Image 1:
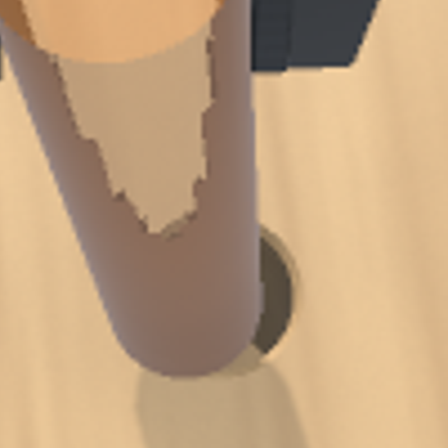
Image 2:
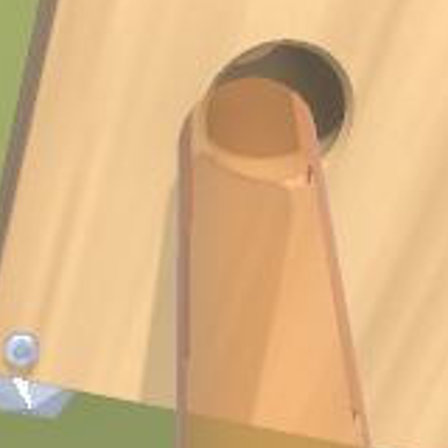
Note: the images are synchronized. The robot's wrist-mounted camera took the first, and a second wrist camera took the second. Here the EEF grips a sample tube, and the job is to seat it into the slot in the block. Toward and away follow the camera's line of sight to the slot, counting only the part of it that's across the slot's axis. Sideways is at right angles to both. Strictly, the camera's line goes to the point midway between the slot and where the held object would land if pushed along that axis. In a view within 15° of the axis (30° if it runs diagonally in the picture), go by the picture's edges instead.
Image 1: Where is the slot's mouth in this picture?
(215, 293)
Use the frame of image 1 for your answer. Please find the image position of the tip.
(184, 303)
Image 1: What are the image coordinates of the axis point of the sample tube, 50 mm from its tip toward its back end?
(157, 172)
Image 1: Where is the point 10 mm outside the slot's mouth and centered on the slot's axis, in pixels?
(216, 266)
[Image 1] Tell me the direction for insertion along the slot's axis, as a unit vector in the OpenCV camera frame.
[0.05, 0.40, 0.92]
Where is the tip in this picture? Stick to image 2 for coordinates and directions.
(245, 142)
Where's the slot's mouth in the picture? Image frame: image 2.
(275, 119)
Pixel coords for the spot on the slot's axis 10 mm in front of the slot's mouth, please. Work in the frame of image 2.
(286, 152)
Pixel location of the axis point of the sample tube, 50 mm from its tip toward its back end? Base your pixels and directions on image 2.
(265, 377)
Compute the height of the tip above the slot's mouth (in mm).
4.1 mm
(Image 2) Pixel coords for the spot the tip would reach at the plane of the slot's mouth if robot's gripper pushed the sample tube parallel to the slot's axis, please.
(242, 129)
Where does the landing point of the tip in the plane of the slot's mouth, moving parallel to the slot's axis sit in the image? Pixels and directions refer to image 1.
(184, 314)
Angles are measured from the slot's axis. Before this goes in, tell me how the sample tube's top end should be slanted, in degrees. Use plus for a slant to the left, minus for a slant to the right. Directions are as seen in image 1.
-2°
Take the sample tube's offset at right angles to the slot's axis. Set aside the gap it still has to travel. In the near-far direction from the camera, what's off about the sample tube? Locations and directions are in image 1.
It's too near the camera.
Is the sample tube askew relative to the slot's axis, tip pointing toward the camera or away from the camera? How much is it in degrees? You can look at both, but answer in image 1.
away, 4°
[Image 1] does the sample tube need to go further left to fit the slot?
no
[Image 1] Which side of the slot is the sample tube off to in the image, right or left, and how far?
Left, 3.3 mm
